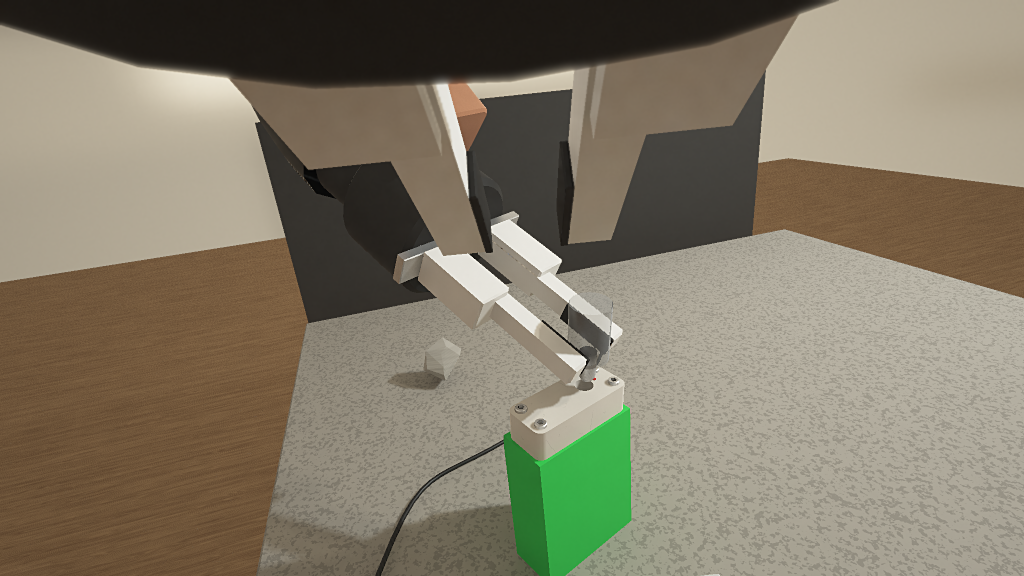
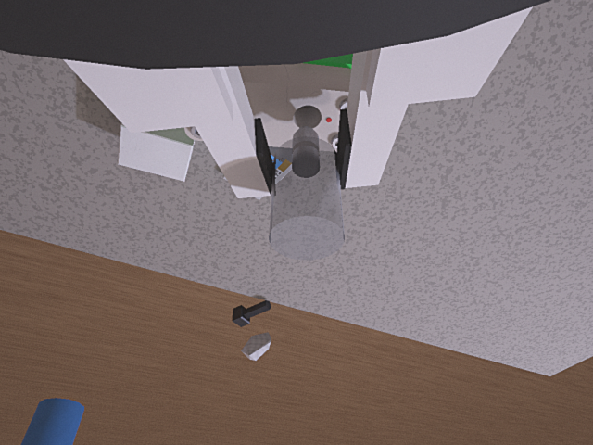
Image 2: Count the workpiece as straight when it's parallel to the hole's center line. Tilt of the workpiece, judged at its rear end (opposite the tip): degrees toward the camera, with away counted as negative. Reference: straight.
-3°
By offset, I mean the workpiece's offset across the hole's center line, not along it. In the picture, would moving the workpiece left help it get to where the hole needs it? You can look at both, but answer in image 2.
No
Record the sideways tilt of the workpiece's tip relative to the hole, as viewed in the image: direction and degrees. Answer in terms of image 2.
Right, 3°
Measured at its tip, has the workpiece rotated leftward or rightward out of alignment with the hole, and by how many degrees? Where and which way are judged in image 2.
Rightward, 3°
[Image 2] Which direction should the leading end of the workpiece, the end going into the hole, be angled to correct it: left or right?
left
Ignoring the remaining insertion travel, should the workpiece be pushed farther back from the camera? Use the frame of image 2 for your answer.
No.
